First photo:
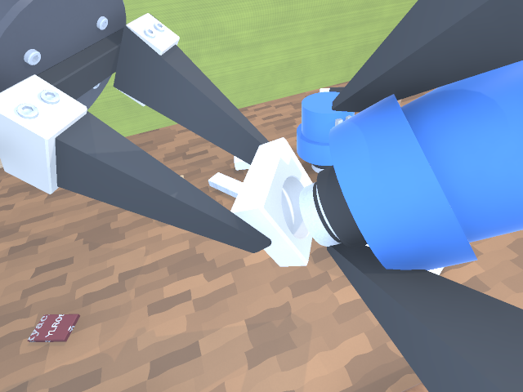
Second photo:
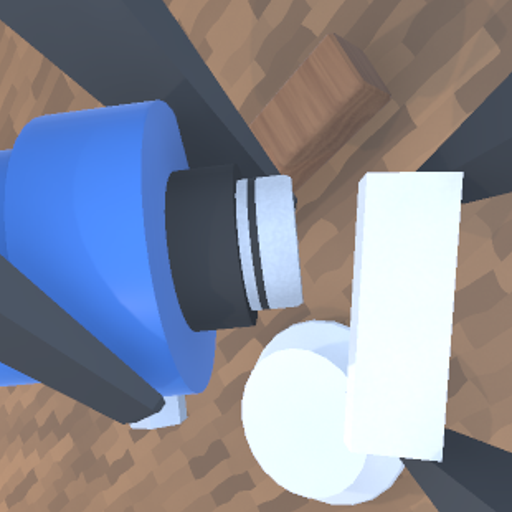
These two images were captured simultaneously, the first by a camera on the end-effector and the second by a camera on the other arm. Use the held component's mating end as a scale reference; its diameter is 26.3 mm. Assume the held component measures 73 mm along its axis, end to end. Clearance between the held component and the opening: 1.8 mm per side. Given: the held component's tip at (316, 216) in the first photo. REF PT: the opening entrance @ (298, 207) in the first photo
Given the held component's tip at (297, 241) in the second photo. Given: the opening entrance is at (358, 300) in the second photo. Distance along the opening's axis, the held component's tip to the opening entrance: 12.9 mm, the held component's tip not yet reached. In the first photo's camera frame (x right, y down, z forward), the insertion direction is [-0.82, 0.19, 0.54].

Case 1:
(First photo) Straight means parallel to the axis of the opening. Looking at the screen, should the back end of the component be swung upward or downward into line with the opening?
downward
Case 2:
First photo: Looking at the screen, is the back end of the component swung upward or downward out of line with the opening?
upward
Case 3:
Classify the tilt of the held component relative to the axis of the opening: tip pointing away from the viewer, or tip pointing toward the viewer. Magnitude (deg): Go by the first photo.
0°
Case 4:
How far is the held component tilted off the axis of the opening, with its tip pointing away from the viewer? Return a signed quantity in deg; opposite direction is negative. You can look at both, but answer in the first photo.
0
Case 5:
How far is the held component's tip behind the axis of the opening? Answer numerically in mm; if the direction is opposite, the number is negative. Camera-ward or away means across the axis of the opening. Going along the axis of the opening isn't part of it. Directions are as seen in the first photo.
-10.9
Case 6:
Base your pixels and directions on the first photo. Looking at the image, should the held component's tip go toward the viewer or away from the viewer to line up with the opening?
Away
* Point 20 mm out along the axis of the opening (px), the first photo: (338, 200)
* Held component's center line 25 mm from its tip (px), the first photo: (374, 194)
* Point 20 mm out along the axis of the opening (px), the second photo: (265, 296)
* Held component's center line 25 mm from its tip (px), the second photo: (176, 254)
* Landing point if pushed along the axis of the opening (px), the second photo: (361, 242)
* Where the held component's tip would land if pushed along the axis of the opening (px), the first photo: (289, 220)
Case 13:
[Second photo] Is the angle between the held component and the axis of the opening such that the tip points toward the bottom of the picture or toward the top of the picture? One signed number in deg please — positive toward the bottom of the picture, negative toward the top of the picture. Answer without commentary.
-8
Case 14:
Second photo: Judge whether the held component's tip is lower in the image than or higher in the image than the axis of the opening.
Higher
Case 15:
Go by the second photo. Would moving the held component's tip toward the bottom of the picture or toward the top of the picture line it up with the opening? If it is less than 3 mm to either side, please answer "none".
Down
